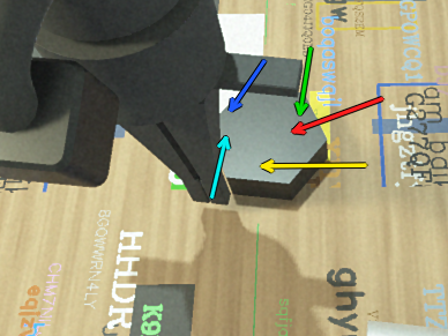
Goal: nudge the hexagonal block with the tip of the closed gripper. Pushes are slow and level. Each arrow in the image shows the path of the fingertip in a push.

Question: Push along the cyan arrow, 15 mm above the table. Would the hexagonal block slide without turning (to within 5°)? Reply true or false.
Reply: false
